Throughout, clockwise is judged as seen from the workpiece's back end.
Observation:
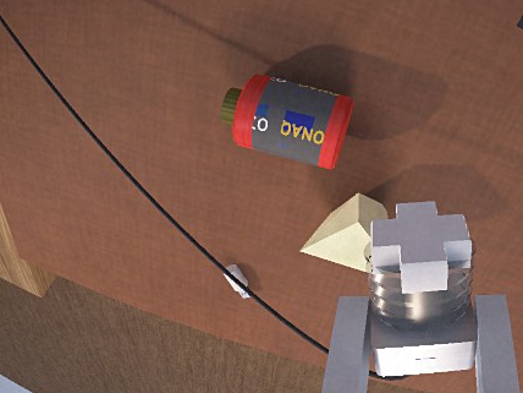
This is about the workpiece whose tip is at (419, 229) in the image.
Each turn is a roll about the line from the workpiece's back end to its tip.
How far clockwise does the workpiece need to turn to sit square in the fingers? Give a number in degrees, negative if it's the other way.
-6
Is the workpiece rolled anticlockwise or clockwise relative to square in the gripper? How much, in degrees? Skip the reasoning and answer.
6° clockwise
